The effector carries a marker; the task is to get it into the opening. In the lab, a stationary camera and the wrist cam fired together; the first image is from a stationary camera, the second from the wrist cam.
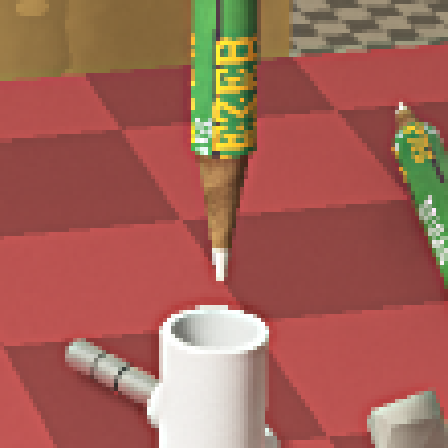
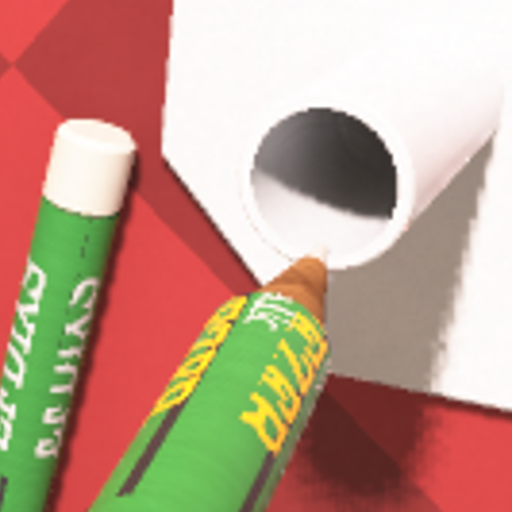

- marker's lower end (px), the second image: (322, 249)
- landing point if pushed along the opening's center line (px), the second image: (341, 231)
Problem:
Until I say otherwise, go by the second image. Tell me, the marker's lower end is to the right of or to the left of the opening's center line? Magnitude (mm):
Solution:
2.0 mm right
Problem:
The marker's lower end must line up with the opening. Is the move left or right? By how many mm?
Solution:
2.0 mm left
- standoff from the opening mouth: 7.3 mm
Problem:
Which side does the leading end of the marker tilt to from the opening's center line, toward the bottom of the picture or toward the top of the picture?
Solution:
up
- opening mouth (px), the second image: (323, 183)
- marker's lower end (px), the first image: (220, 280)
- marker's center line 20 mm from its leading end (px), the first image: (223, 175)
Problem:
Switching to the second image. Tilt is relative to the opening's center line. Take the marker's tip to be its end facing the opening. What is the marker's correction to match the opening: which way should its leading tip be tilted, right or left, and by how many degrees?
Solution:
Right, 4 degrees
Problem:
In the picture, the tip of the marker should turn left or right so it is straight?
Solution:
right
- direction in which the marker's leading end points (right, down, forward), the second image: [0.25, -0.44, 0.86]
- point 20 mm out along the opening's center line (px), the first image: (217, 229)
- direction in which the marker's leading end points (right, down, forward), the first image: [0.00, 0.97, 0.26]
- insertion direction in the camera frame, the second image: [0.32, -0.33, 0.89]
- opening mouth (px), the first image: (214, 329)
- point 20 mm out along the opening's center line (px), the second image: (267, 229)
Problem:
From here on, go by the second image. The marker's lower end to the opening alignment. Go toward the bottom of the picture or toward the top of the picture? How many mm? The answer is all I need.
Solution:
5.1 mm up
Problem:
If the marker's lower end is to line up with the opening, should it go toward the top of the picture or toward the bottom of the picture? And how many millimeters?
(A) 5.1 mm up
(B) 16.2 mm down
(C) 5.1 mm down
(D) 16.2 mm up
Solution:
A
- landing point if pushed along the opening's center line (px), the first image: (219, 316)
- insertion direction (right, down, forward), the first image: [0.00, 0.92, 0.39]
